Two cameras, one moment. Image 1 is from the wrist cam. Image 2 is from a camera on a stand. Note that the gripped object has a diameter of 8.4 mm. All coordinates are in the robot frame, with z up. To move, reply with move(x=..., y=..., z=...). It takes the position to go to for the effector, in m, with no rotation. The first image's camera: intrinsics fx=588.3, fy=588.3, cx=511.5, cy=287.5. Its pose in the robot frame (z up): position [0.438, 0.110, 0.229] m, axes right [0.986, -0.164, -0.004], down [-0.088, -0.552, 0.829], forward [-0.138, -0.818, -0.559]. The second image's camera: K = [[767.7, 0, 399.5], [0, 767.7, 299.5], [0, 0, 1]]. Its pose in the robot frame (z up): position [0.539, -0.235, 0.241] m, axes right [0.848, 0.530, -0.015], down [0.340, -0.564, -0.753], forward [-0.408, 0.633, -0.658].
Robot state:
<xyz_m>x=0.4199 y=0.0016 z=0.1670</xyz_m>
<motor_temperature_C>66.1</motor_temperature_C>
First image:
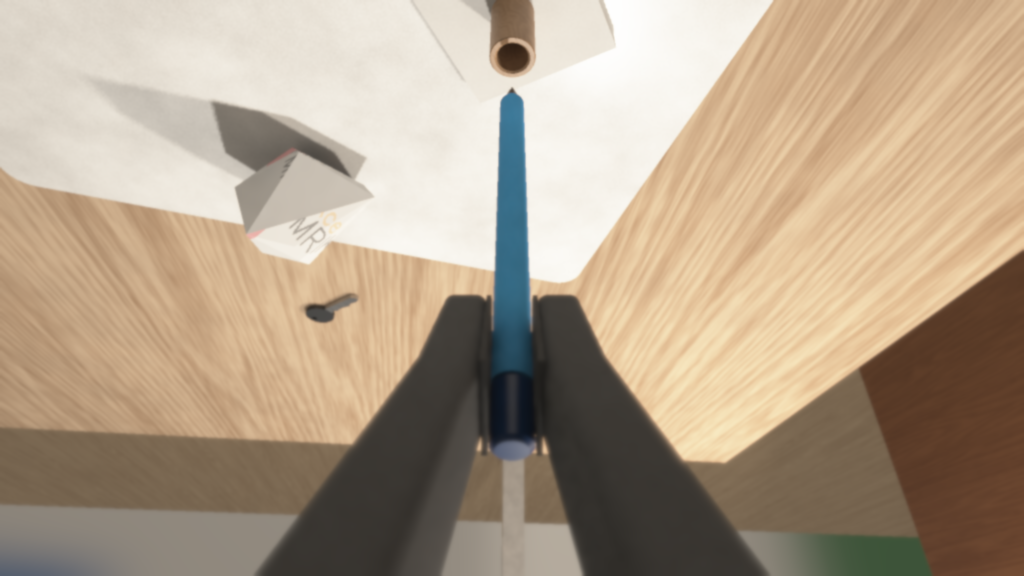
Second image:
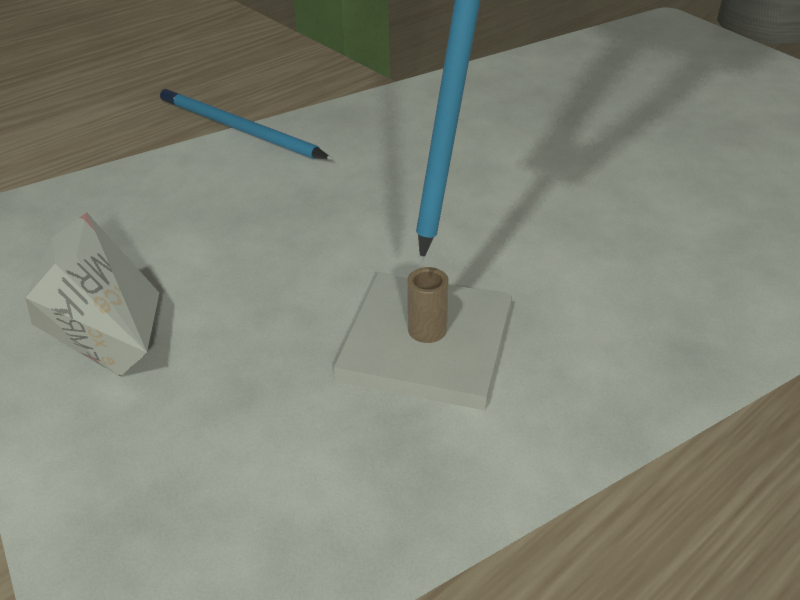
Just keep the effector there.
move(x=0.4199, y=0.0016, z=0.1670)

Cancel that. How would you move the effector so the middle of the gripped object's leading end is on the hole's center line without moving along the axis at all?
move(x=0.4207, y=0.0057, z=0.1670)

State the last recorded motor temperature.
66.1 C
